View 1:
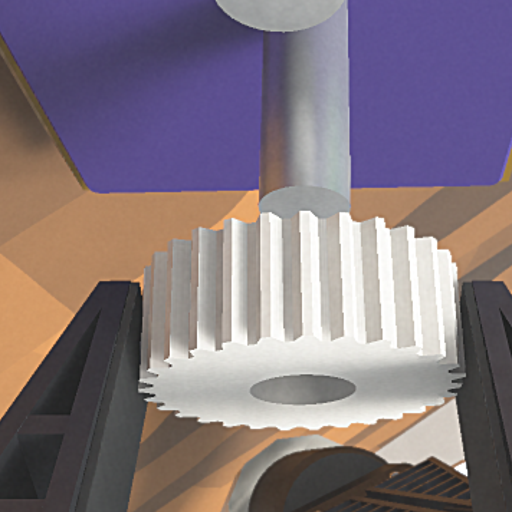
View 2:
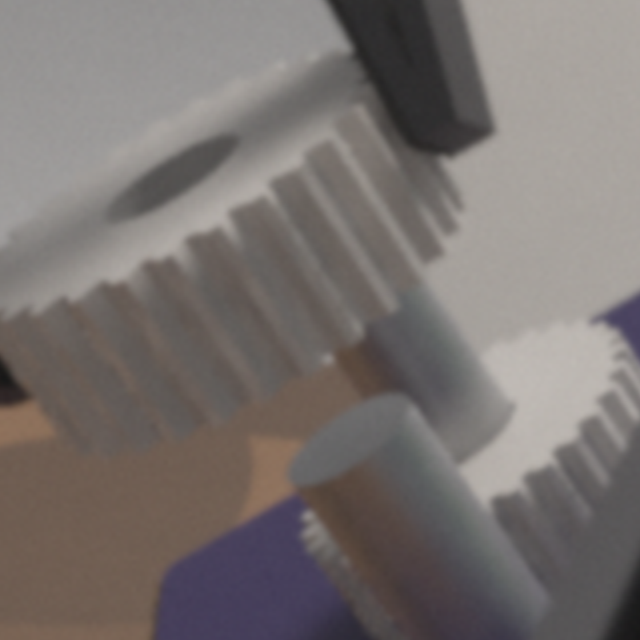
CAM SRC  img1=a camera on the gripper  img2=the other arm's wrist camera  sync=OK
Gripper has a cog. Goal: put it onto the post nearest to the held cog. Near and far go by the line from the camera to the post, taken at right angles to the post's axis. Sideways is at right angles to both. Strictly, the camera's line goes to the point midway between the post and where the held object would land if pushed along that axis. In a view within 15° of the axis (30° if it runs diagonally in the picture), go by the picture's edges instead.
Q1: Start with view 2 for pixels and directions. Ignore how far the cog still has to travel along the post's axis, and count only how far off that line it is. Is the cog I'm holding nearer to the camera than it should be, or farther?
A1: It's farther than it should be.
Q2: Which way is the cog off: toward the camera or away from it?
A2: Away from the camera, 3.4 mm.
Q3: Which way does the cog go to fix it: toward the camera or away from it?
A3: Toward the camera, 3.4 mm.
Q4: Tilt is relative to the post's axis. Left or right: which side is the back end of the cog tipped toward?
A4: Right
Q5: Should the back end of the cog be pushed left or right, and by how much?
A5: Left, 2°
